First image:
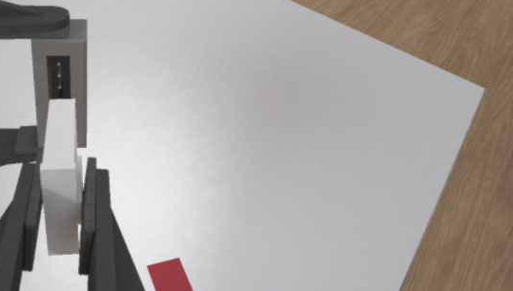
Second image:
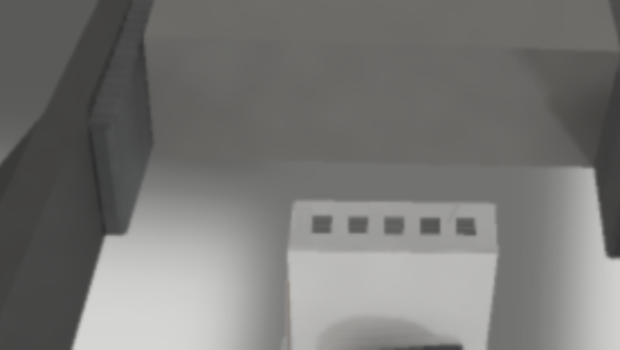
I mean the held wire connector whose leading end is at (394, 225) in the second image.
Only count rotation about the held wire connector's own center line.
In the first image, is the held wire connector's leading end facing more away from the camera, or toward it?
Away
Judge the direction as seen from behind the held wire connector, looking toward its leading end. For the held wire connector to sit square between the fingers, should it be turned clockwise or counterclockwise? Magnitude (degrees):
7.2 deg clockwise
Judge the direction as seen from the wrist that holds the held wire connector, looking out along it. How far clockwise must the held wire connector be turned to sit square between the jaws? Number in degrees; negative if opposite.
7.2
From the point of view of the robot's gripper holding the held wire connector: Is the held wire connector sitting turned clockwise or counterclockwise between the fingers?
Counterclockwise
